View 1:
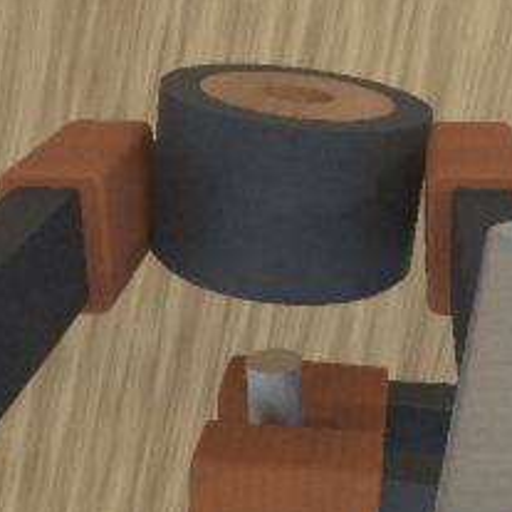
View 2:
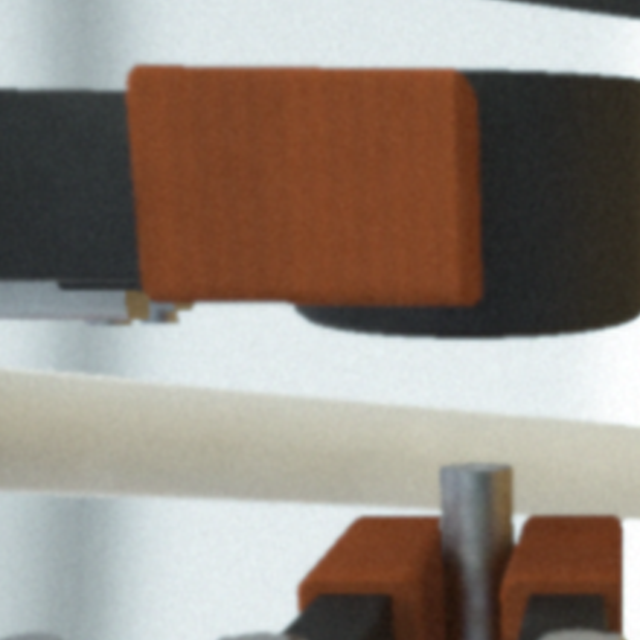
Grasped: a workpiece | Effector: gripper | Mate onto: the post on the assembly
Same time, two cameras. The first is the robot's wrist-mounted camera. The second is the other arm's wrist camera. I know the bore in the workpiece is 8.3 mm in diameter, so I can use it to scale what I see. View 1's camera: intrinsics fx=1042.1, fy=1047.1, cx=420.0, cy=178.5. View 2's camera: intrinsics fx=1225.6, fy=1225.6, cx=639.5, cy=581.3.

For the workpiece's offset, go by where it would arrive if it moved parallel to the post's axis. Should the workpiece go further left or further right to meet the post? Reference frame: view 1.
left
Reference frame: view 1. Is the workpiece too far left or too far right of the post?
right
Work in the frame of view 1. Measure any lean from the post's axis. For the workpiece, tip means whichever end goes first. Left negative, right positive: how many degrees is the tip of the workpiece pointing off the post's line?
-8°
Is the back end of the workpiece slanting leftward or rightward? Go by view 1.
It slants rightward.
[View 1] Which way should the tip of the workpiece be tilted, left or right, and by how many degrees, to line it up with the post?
Right, 8 degrees
